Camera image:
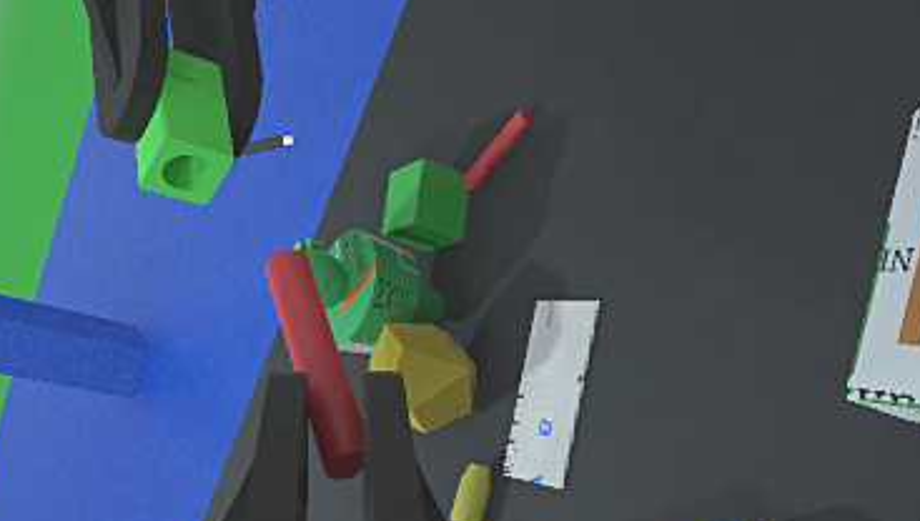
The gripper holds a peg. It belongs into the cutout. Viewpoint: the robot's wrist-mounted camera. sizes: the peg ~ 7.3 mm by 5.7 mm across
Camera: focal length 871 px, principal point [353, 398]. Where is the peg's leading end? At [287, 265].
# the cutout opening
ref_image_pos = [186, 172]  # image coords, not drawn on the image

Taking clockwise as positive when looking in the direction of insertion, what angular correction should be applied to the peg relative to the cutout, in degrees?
7.1°

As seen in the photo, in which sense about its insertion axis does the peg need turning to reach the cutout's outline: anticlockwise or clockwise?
clockwise

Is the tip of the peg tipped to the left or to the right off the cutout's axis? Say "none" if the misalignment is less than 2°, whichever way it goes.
left

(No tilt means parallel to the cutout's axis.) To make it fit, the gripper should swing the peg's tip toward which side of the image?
Right

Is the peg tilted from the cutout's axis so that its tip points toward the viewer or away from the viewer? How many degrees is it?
away, 5.5°

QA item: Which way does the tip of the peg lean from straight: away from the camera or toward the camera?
The tip leans 5.5° away from the camera.

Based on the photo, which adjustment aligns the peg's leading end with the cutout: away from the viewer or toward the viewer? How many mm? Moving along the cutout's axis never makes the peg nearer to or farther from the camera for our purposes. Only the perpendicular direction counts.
toward, 0.9 mm

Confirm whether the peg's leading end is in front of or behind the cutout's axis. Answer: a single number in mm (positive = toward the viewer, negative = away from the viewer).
-0.9
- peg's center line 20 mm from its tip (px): [318, 361]
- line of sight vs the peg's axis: 47.6°
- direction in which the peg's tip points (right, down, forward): [-0.27, -0.80, 0.54]
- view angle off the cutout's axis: 46.0°
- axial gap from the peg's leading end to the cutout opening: 21.4 mm
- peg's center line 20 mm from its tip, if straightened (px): [306, 371]
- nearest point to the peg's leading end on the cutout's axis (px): [198, 273]
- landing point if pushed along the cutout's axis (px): [270, 166]
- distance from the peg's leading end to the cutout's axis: 14.2 mm
